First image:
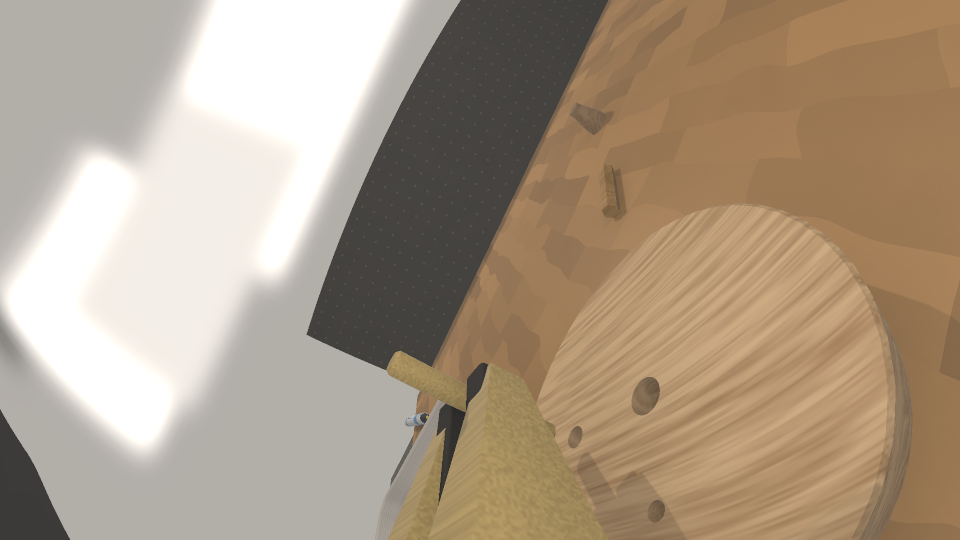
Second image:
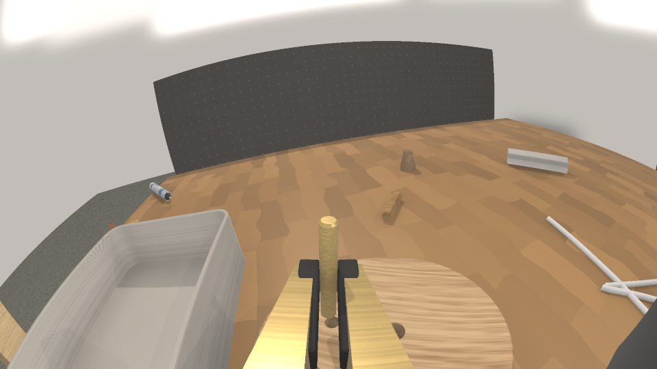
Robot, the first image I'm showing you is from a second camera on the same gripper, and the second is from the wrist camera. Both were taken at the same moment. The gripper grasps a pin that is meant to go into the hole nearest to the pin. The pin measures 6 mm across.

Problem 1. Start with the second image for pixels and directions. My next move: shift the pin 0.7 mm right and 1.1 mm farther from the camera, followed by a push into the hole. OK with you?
No. Swing the pin's tail end 7.2 degrees left, pivoting on its leading end. Then make that move, and guide it straight in.
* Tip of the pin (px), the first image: [549, 435]
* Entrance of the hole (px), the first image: [575, 437]
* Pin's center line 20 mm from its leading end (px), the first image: [484, 407]
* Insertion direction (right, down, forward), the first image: [0.90, 0.40, 0.18]
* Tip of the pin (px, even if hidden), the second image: [328, 313]
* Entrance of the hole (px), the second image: [332, 322]
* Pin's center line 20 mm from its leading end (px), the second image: [328, 279]
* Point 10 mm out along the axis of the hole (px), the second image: [329, 308]
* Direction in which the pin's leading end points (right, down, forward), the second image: [0.00, 0.92, 0.40]
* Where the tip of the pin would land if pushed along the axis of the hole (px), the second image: [330, 324]
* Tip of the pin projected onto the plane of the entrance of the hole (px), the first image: [574, 441]
